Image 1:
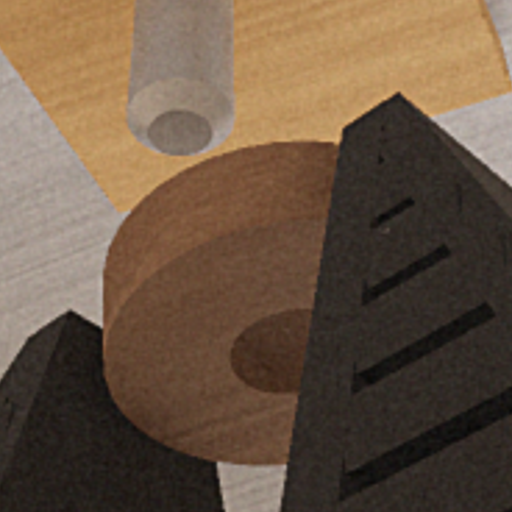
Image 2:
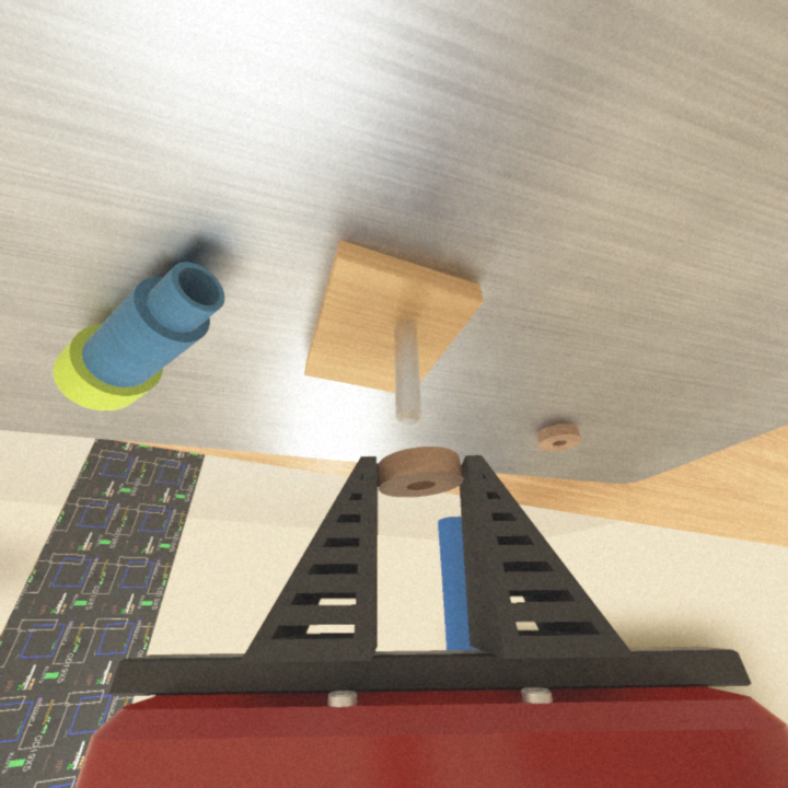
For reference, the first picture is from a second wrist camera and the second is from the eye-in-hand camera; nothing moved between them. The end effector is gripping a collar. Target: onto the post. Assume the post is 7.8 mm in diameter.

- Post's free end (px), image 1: (180, 133)
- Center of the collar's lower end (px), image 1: (283, 269)
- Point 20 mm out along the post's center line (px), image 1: (171, 370)
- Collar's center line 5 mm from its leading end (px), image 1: (291, 328)
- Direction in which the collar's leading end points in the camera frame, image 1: [-0.12, -0.60, 0.79]
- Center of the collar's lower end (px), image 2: (418, 462)
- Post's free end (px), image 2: (409, 421)
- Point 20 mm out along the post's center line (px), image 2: (411, 489)
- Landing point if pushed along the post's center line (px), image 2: (416, 433)
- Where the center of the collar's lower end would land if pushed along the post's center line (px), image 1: (278, 167)
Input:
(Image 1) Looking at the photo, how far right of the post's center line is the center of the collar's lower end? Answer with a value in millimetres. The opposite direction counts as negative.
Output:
7.1
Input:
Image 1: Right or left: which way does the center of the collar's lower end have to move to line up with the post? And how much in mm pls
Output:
Left, 7.1 mm
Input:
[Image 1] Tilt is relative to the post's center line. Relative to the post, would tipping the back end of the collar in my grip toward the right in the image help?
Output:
No
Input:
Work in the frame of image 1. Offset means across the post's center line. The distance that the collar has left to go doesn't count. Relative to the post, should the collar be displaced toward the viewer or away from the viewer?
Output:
Toward the viewer
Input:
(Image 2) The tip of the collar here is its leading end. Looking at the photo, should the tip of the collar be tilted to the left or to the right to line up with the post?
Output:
To the right.
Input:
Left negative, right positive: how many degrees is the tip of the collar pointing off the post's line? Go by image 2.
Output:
-4°
